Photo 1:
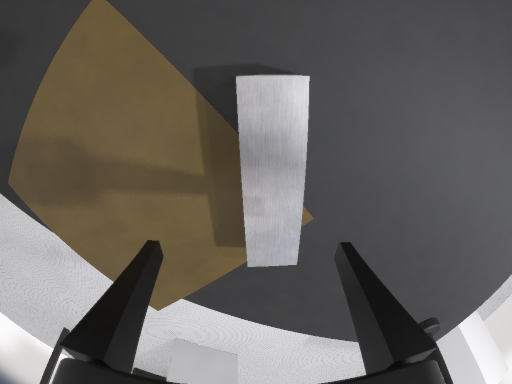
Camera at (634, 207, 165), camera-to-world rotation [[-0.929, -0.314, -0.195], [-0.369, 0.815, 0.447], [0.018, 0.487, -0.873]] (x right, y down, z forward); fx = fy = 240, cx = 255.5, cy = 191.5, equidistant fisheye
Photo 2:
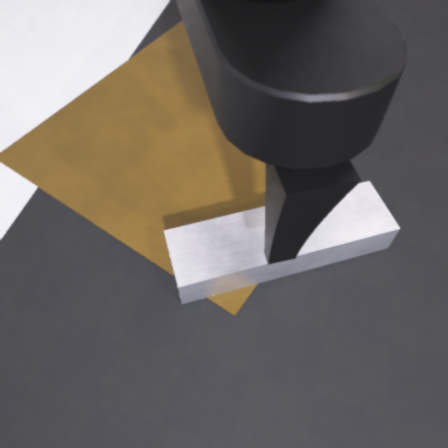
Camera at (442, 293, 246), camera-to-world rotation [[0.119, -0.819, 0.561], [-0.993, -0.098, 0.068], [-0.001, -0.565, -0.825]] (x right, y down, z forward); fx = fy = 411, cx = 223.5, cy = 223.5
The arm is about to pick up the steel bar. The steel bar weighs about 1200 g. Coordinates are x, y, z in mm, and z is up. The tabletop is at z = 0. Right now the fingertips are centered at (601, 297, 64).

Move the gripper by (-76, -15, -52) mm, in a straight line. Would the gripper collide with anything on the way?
Yes.

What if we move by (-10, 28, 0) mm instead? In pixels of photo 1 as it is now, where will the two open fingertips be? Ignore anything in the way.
(171, 280) and (326, 281)

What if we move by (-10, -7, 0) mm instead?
(179, 245) and (356, 245)
